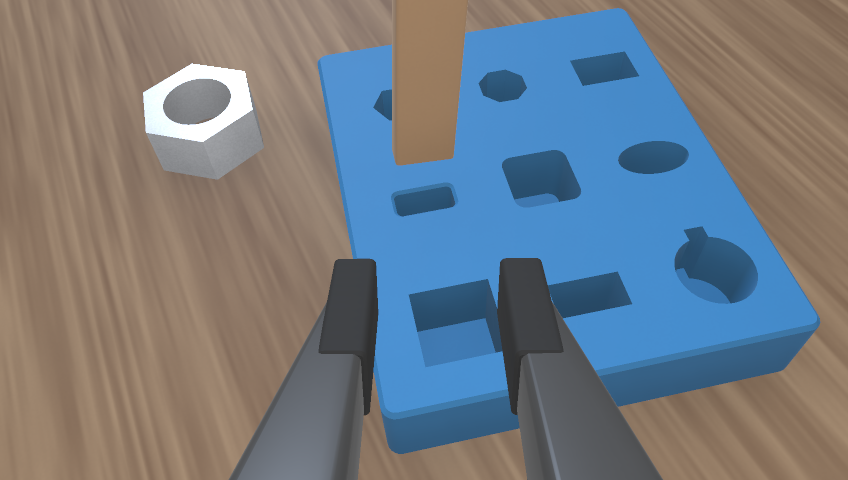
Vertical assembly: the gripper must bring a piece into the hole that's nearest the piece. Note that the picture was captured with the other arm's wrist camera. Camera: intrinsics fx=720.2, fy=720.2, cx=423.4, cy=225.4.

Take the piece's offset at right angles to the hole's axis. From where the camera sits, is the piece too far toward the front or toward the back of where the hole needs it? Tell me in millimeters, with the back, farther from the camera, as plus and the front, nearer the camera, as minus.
+3 mm
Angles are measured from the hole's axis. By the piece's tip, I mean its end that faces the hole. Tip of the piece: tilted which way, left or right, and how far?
4° to the left
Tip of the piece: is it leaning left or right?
Left.
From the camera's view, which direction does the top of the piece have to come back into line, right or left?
Left
